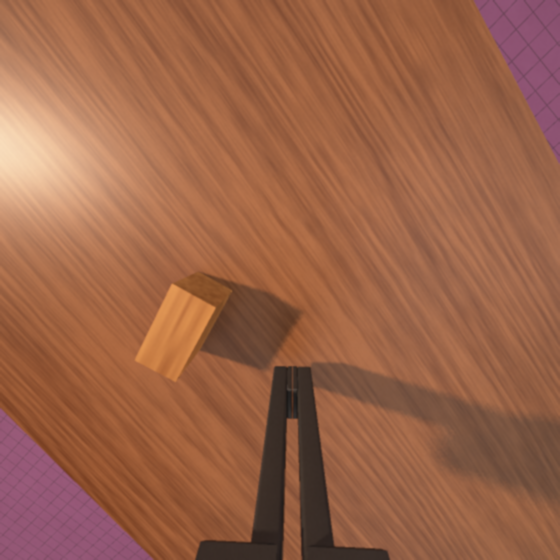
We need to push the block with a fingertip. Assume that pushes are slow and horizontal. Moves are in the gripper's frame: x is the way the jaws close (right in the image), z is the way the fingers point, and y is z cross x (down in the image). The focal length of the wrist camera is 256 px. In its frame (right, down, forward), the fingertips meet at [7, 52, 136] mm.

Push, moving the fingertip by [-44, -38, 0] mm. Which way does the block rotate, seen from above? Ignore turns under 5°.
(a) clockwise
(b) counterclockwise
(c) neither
b

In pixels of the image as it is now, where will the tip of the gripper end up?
[206, 309]

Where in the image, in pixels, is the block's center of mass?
[187, 322]

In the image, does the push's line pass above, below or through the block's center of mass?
Above it
